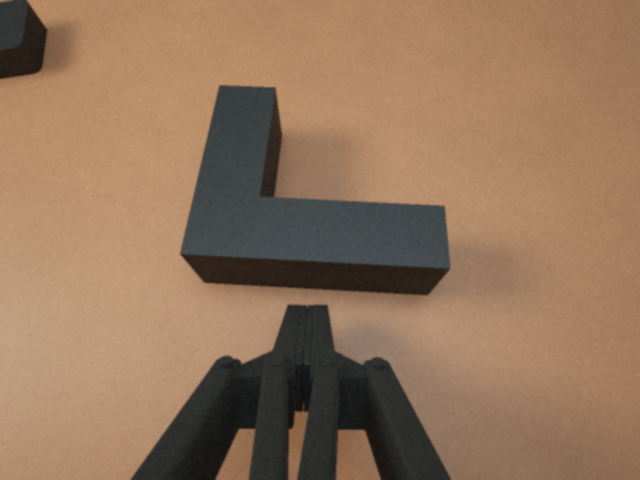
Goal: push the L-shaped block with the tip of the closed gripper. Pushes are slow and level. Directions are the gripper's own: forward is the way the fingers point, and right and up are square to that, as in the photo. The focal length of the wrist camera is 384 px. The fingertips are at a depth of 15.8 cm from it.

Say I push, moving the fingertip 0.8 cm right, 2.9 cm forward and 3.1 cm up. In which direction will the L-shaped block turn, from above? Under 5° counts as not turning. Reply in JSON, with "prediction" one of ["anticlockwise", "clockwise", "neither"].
{"prediction": "anticlockwise"}

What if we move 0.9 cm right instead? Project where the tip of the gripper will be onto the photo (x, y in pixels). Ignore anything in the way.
[328, 326]
